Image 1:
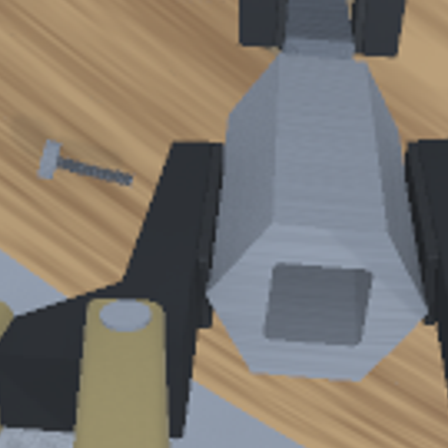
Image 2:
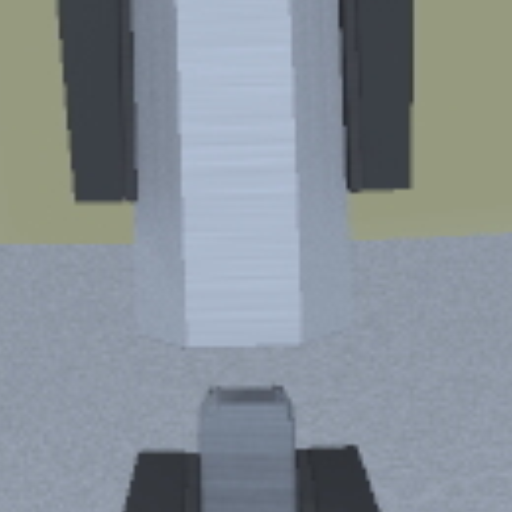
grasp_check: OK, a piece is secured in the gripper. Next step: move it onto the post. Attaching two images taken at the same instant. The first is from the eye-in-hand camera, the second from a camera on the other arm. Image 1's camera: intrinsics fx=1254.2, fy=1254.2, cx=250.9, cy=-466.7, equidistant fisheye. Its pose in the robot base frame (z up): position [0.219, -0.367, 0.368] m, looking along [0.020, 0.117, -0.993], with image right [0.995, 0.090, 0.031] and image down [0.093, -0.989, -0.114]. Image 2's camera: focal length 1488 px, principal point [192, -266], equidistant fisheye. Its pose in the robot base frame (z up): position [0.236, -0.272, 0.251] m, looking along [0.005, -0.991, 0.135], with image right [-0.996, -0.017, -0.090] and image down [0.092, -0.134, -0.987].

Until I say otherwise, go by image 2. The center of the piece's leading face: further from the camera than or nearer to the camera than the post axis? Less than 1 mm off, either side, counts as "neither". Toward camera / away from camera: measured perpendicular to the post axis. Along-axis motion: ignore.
further

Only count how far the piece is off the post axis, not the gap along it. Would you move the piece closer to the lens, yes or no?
Yes

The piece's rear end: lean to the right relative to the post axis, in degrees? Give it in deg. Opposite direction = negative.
-1

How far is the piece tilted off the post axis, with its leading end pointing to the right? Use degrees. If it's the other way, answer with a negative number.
1

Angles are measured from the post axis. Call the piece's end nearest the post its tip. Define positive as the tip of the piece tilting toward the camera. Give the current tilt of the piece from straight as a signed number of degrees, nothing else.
6
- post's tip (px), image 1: [317, 76]
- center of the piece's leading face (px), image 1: [313, 121]
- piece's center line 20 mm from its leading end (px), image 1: [315, 195]
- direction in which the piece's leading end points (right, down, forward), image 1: [0.04, 0.01, 1.00]
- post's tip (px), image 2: [246, 395]
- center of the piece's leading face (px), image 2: [245, 333]
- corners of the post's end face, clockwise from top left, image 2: [208, 385], [283, 383], [286, 406], [207, 408]
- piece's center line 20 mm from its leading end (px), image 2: [238, 144]
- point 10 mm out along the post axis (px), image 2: [244, 302]
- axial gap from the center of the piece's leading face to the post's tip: 5 mm
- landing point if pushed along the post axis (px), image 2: [246, 382]
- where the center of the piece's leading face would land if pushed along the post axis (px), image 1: [313, 108]
